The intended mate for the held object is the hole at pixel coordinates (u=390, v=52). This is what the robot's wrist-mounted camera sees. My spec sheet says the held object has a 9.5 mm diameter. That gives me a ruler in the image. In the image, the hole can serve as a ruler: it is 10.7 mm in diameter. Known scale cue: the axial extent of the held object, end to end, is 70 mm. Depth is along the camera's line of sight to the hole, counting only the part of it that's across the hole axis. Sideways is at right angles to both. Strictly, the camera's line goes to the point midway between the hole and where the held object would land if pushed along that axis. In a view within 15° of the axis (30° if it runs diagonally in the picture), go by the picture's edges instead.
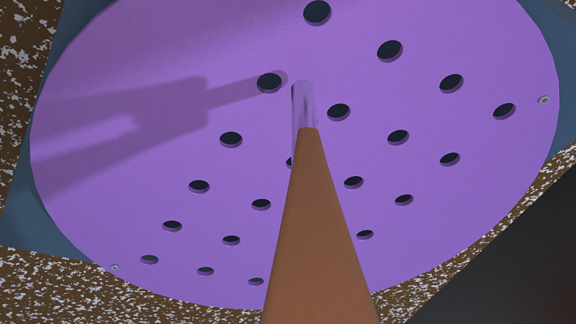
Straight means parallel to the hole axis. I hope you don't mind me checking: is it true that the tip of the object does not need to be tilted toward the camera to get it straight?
No
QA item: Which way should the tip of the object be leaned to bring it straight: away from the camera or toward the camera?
The tip should be leaned 7° toward the camera.
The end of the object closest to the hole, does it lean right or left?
It leans right.
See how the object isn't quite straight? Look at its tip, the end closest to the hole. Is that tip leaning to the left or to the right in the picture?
Right
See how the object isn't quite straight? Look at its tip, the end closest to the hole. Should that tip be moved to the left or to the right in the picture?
Left
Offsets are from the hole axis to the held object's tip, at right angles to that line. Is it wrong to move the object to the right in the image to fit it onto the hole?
No
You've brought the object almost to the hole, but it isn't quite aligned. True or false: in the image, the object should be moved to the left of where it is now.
False
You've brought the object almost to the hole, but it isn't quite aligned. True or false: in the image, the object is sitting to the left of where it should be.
True
